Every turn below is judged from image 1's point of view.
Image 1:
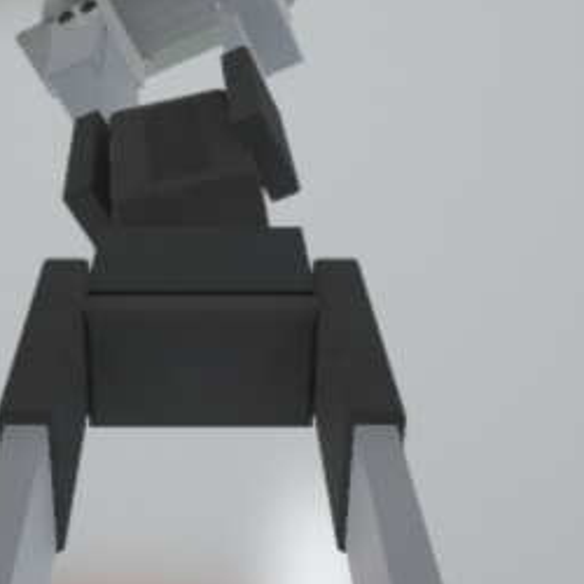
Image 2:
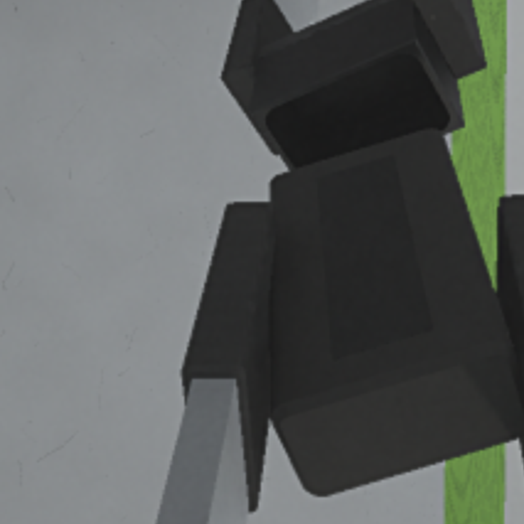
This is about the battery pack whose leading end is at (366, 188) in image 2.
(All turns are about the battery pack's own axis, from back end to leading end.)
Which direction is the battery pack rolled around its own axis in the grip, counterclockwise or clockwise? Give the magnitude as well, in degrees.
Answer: Clockwise, 14°
